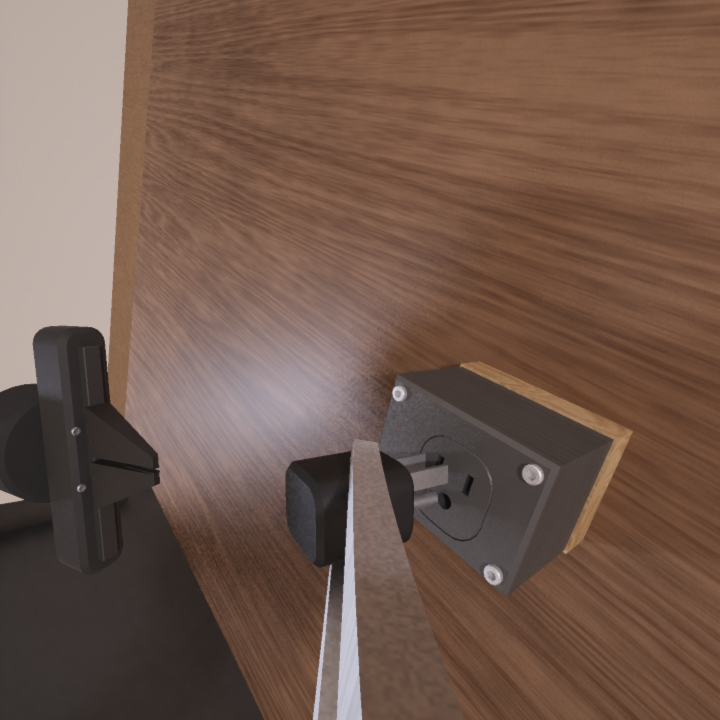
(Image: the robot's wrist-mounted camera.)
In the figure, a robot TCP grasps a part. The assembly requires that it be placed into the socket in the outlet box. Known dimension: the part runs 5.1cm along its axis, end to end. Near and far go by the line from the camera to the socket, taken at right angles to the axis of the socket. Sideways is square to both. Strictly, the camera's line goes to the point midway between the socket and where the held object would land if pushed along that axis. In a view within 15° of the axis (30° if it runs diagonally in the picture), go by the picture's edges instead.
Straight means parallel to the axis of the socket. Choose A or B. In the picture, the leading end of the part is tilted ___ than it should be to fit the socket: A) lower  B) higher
A
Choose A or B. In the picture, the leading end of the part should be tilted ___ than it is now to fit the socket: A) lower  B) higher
B
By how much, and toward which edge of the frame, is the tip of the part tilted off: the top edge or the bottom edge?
7° toward the bottom edge
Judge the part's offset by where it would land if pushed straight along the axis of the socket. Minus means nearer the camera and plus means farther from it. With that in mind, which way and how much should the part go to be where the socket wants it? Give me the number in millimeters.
-3.2 mm
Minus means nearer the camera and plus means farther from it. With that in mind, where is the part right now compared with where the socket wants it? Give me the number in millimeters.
+3.2 mm
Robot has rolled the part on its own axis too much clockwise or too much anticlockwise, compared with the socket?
anticlockwise
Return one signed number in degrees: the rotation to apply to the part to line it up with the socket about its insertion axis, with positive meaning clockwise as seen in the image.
16
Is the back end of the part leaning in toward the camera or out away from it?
away
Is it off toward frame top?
Yes
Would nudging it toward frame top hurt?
Yes
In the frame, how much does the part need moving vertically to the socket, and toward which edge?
3.6 mm, toward the bottom edge
